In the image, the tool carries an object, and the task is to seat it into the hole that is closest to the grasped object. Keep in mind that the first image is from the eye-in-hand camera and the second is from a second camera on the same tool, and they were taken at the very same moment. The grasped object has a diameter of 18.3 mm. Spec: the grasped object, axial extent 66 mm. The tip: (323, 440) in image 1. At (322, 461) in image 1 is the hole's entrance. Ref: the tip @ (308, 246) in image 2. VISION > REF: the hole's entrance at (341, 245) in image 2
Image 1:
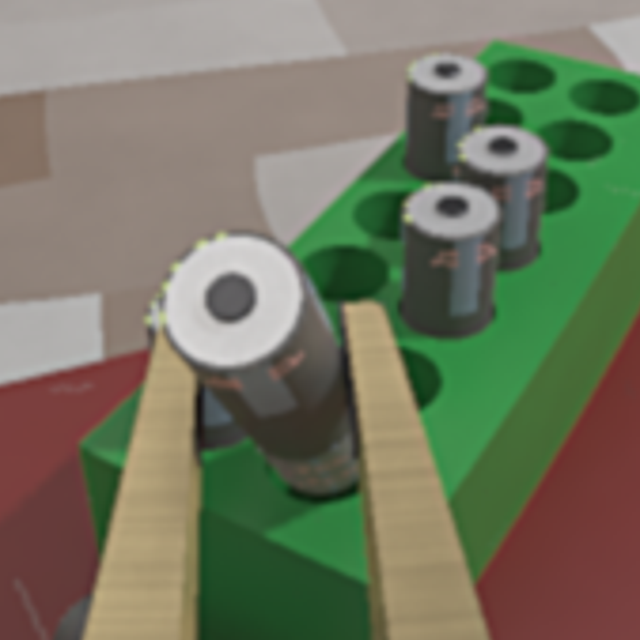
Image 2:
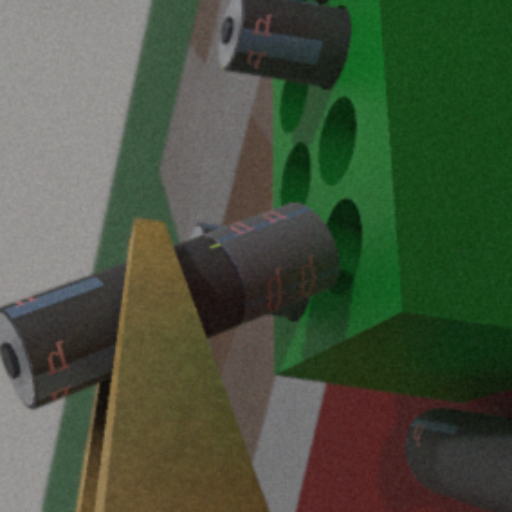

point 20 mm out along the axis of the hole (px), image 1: (322, 377)
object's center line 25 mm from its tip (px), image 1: (295, 397)
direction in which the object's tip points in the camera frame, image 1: [0.30, 0.52, 0.80]
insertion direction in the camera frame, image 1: [0.10, 0.87, 0.48]
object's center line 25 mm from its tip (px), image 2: (204, 285)
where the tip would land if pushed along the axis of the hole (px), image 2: (343, 251)
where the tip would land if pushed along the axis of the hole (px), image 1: (323, 469)

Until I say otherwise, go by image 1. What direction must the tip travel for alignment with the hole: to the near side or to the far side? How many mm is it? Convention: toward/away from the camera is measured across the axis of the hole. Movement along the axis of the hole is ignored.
2.0 mm to the far side

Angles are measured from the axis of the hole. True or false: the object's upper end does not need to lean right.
false

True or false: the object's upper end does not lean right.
true

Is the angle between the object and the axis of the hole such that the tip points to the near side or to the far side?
far side

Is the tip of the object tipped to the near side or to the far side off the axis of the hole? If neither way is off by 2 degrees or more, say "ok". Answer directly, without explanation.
far side

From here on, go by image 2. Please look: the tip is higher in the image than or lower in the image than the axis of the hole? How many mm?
1.1 mm lower

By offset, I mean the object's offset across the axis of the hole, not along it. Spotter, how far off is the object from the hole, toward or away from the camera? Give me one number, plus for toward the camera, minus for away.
+1.7 mm

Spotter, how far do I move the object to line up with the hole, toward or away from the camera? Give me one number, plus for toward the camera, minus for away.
-1.7 mm
